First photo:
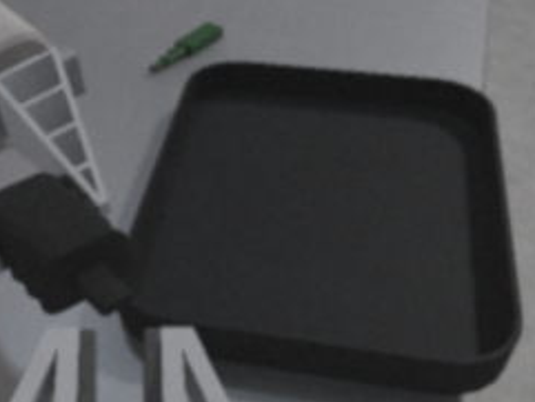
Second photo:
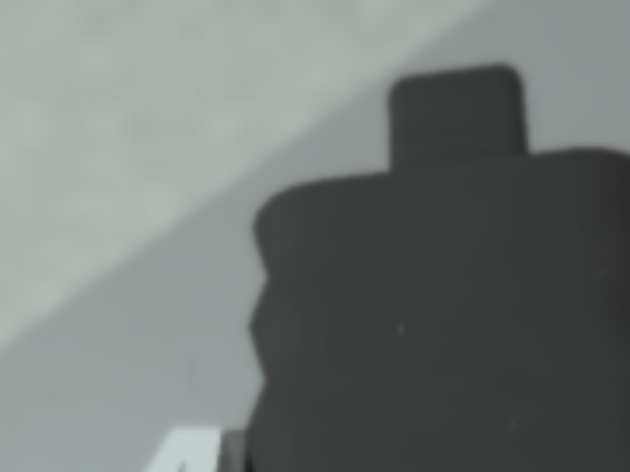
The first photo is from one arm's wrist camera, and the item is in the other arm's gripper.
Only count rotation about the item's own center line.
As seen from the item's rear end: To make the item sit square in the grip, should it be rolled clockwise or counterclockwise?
clockwise
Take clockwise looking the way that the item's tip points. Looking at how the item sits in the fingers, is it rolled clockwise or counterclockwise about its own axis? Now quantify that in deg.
counterclockwise, 7°
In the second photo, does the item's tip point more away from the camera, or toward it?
away
